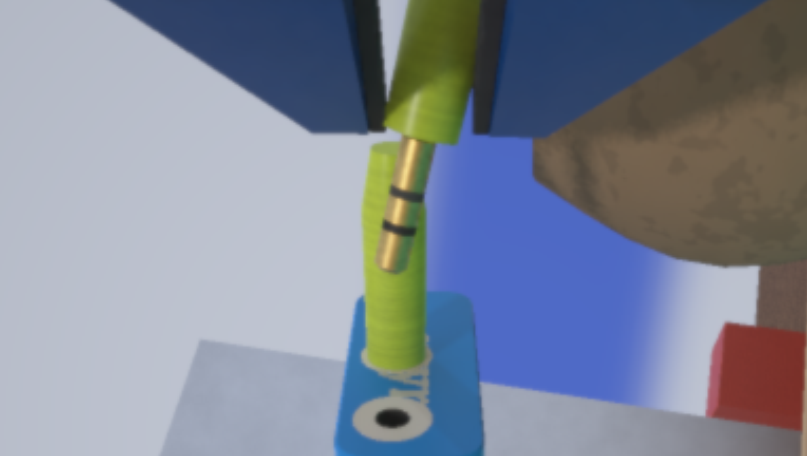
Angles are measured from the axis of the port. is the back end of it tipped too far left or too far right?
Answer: right
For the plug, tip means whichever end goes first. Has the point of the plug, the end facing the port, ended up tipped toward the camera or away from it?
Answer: Toward the camera
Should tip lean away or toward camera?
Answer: away
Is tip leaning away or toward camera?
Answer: toward
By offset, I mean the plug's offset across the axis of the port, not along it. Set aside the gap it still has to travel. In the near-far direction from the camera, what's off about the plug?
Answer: It's too far from the camera.
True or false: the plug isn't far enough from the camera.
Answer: False
